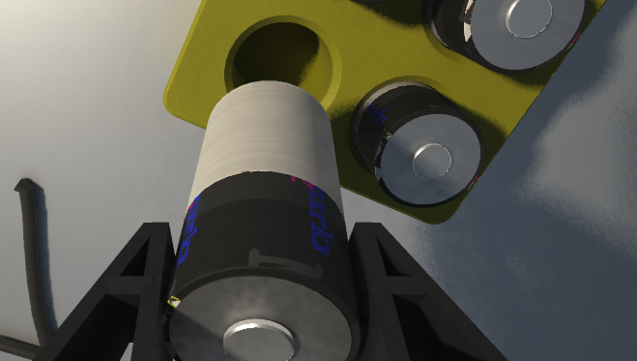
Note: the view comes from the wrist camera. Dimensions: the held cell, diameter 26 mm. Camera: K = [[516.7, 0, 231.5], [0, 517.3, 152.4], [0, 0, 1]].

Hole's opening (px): (282, 75)
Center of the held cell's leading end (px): (268, 136)
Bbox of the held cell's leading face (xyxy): [206, 79, 331, 185]
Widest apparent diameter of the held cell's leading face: 124 px
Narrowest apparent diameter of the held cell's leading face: 106 px
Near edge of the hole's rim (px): (270, 25)
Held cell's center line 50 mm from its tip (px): (258, 340)
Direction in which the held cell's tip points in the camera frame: [0.08, -0.55, 0.83]
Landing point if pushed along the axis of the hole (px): (260, 93)
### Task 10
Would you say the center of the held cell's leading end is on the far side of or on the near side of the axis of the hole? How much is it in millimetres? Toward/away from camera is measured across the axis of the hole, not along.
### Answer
Far side, 3 mm
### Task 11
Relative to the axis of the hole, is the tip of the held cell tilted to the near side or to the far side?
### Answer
Near side
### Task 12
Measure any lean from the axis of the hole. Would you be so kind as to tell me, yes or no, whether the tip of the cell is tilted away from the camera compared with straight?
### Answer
No
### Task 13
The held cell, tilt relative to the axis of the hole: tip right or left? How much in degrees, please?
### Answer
Right, 7.4 degrees
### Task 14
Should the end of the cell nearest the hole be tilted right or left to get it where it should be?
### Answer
left
